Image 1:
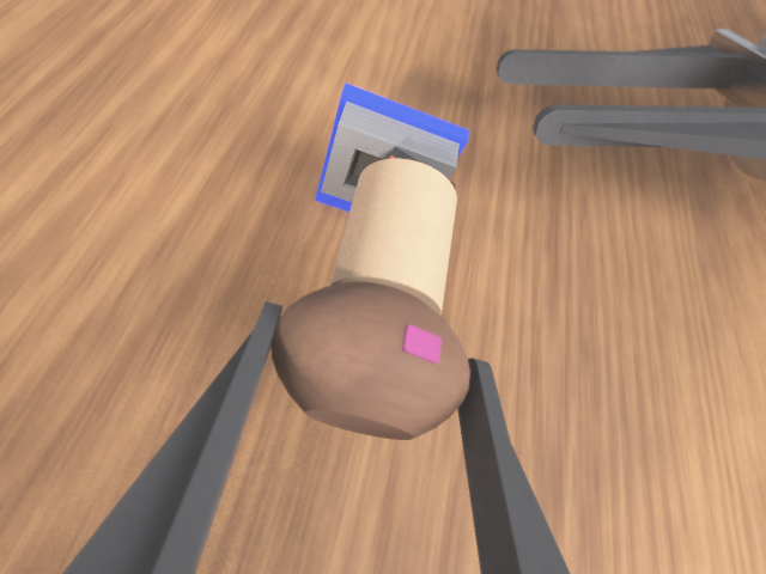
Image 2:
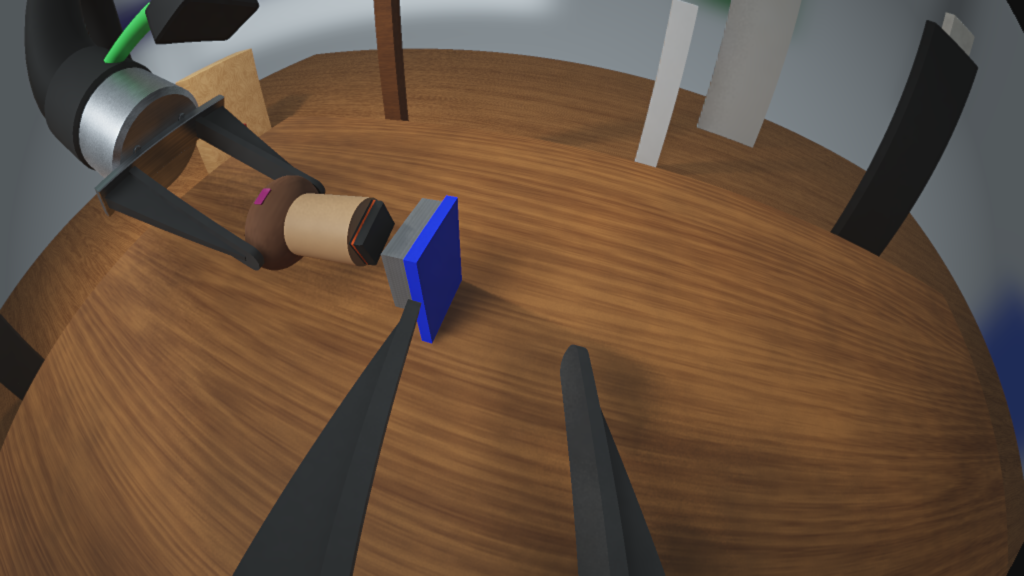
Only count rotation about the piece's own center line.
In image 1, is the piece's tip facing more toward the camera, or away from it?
away
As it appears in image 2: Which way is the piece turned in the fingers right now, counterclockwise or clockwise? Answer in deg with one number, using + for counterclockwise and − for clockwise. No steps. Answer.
16
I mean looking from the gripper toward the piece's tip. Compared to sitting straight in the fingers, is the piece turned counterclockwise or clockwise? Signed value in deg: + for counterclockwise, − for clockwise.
-16
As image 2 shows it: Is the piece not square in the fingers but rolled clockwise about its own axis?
no
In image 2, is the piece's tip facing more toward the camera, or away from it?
toward
